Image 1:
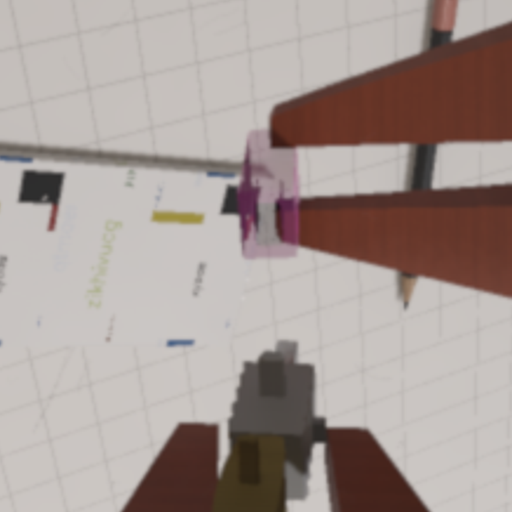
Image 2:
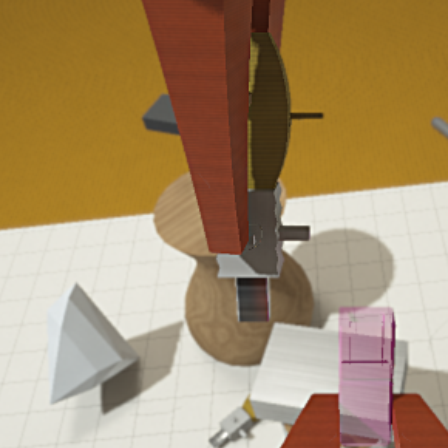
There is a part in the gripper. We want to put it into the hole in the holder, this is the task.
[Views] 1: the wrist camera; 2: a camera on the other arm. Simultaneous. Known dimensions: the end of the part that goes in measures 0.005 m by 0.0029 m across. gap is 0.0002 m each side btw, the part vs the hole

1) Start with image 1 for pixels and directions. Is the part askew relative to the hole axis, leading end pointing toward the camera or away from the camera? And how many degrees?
toward, 1 degree

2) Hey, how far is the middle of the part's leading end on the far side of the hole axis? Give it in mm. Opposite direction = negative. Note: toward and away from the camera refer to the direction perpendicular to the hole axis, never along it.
17.9

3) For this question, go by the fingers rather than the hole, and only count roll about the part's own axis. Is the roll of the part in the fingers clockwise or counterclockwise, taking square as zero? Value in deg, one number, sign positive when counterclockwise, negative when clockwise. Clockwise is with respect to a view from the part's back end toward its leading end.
5

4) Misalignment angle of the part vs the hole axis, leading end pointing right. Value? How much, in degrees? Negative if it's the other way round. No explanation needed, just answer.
5

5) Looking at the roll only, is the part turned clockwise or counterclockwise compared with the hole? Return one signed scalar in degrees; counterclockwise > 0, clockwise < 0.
-1
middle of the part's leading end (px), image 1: (287, 356)
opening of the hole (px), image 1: (267, 224)
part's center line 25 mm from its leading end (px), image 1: (262, 487)
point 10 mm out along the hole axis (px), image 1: (264, 261)
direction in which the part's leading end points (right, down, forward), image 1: [0.16, -0.39, 0.91]
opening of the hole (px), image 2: (366, 316)
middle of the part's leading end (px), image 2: (254, 318)
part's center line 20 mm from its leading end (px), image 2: (248, 197)
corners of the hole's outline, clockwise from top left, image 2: (349, 311), (383, 311), (384, 321), (350, 321)
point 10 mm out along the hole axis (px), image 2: (368, 259)
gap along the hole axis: 0.3 mm
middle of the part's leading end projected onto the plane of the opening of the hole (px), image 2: (254, 320)
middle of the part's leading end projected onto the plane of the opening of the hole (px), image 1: (287, 355)

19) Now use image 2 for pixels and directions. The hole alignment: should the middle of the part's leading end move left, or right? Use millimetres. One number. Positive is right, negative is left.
18.2

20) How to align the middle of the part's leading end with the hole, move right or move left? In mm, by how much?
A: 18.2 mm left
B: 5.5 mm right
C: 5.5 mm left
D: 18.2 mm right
D
